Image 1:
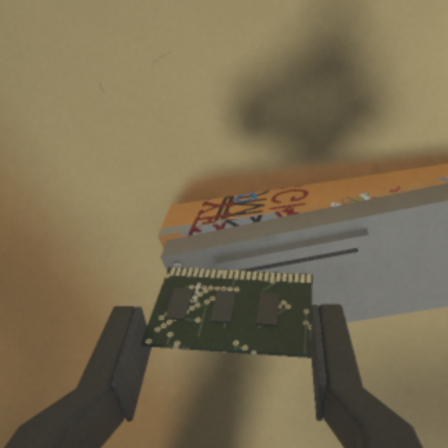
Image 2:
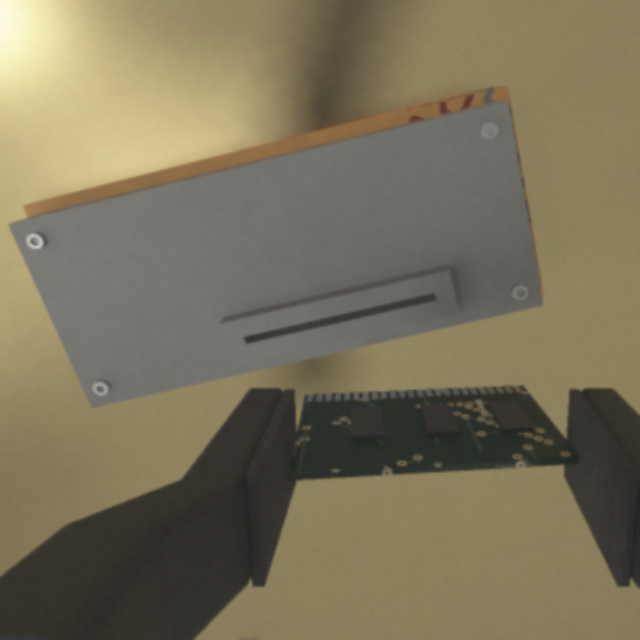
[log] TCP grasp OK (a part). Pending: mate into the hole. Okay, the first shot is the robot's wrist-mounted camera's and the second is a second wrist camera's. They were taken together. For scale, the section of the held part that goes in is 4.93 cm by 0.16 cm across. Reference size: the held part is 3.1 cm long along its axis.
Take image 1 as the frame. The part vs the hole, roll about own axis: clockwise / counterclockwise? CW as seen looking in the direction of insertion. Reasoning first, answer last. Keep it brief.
Across its leading end, its midline runs from (170, 268) to (311, 275)
Matched to the hole, that would run from (175, 279) to (309, 263)
So it's rolled about 13° clockwise
So: clockwise
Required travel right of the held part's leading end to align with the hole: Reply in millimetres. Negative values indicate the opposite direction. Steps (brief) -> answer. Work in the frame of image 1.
Leading end at (239, 271), hole at (293, 261)
Gap along the axis ≈ 18.1 mm
Pushed straight in, it lands at (243, 240)
Its miss has a component of 50.4 px left
Scale that way ≈ 2.64 px/mm
Offset = 50.4 / 2.64 = 19.1 mm
So: 19.1
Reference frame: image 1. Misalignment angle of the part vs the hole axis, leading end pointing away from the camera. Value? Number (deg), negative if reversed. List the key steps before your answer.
If it were straight, the part would be seen about 40° from end-on
It's seen about 48° from end-on
Its back end leans 48 - 40 = 8° farther from the camera, so its leading end points closer to the camera
So: -8
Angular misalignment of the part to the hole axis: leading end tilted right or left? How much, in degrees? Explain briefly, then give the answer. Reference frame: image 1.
Leading end at (239, 271)
30 mm back along its center line: (224, 348)
If it were straight, that would be at (231, 340)
The difference has a component of 6.7 px left
At about 3.5 px/mm, that's 6.7 / 3.5 = 1.9 mm
Its back end leans asin(1.9 / 30) = 4° that way, so its leading end points right
So: right, 4 degrees
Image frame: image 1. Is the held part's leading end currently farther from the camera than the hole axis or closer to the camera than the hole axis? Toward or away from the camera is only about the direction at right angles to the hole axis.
closer
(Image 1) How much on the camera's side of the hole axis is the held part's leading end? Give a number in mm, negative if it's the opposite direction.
9.1
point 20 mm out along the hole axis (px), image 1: (294, 298)
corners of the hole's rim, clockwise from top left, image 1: (230, 271), (357, 247), (358, 252), (232, 275)
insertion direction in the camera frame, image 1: [0.03, -0.54, 0.84]
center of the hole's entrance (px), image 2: (339, 318)
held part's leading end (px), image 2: (416, 392)
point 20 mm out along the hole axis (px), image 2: (330, 356)
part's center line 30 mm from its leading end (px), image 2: (437, 466)
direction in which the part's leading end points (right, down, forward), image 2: [-0.09, -0.14, 0.99]
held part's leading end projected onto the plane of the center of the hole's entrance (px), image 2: (412, 354)
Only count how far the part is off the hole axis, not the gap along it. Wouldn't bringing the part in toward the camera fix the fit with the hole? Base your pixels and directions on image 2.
Yes
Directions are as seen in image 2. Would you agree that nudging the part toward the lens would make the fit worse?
No
